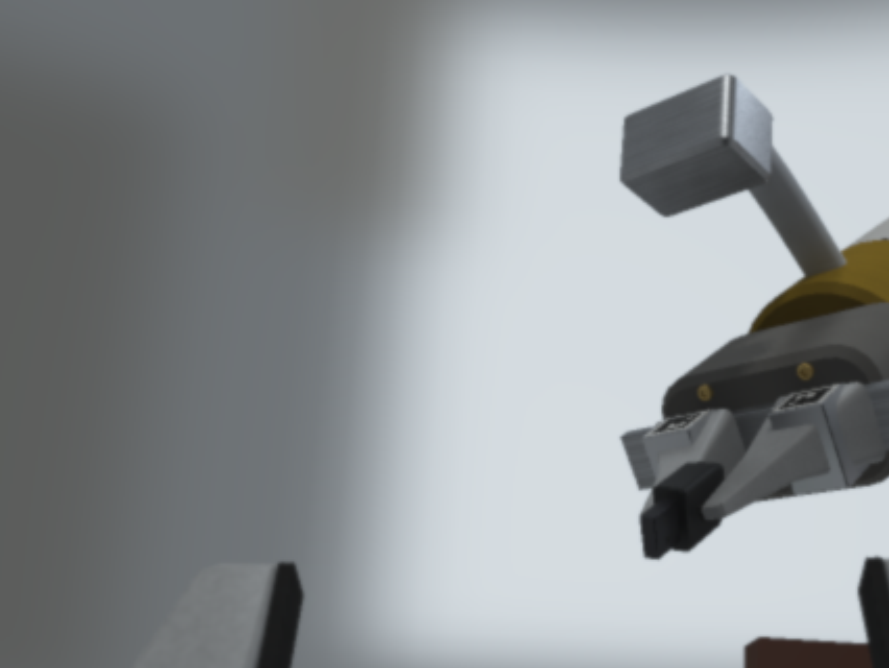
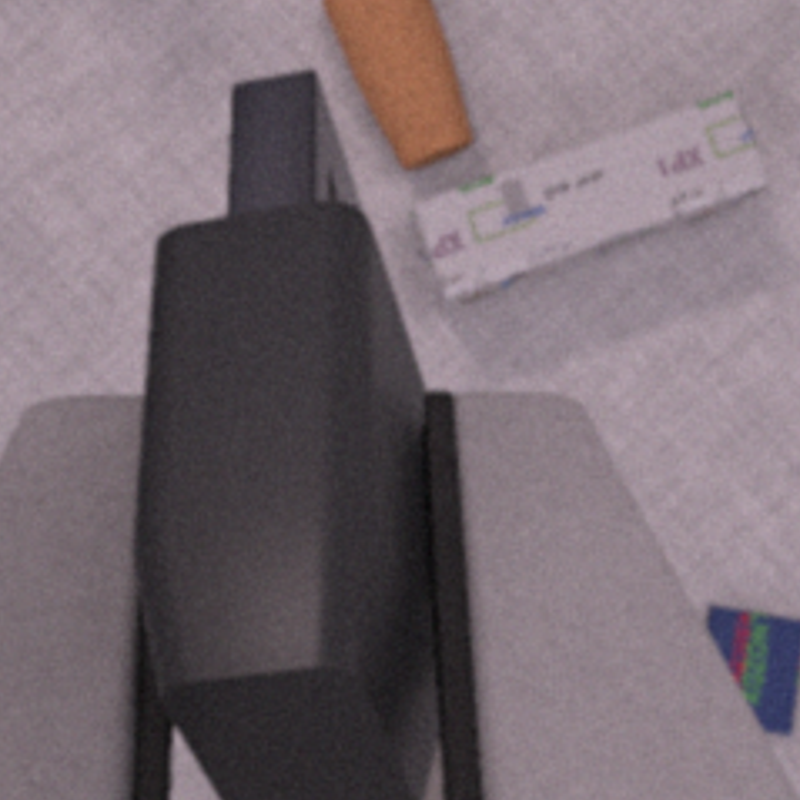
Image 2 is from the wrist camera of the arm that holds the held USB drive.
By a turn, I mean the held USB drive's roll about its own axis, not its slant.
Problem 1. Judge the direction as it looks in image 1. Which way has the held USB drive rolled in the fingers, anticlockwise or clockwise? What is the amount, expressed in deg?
Clockwise, 14°
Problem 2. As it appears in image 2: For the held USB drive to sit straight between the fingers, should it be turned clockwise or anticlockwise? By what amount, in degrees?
Clockwise, 14°
